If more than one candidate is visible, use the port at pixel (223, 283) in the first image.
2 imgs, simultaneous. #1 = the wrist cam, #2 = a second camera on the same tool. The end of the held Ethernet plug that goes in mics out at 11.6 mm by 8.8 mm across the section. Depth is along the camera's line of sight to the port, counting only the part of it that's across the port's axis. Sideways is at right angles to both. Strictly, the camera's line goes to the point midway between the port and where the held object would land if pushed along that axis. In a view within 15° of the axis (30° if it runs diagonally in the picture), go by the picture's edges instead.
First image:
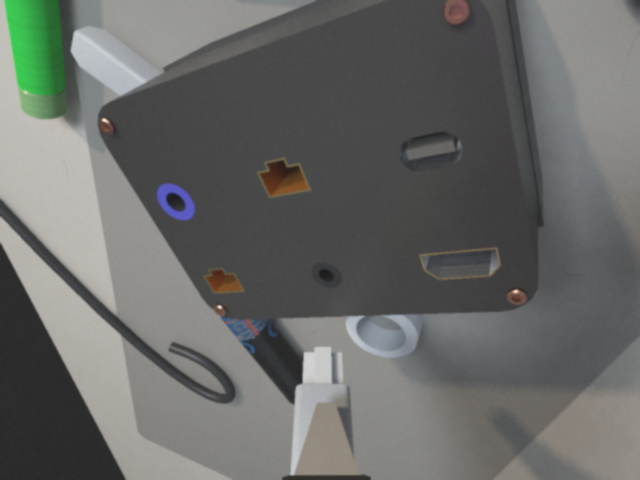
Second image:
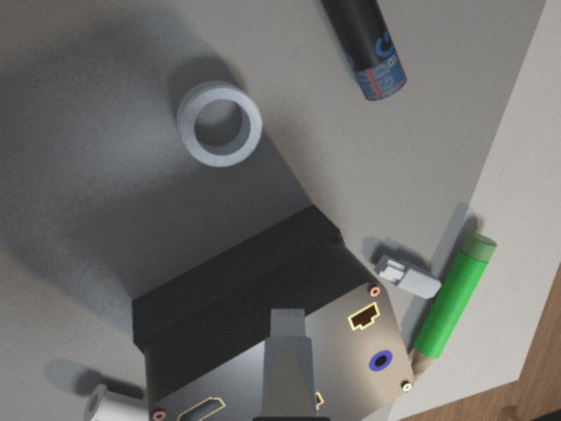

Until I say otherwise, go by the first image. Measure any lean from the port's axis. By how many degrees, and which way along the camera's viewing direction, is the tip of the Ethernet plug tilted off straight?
14° away from the camera
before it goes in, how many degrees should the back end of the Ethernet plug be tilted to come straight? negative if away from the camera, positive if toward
-14°
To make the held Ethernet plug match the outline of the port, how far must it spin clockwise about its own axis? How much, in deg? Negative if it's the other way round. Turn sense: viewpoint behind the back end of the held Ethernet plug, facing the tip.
-20
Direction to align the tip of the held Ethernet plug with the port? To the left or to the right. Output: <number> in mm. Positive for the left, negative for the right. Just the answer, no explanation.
+39.4
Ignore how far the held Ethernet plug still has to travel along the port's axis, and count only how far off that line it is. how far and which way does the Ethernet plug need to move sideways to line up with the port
39.4 mm left
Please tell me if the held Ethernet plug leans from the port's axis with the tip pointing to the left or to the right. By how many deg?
15 degrees left
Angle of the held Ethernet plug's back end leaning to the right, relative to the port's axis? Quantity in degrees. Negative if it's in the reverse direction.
+15
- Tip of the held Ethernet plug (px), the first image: (323, 359)
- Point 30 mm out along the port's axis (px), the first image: (170, 354)
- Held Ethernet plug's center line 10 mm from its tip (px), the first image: (323, 384)
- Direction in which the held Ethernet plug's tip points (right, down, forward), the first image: [0.00, -0.53, 0.85]
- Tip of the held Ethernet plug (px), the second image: (287, 315)
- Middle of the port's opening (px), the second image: (364, 316)
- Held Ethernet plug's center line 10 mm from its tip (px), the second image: (288, 337)
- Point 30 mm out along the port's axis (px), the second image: (406, 369)
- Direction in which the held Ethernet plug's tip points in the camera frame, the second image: [0.00, -0.53, 0.85]
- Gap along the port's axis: 6.5 mm
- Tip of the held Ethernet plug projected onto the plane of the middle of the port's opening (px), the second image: (281, 304)
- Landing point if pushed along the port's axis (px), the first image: (329, 344)
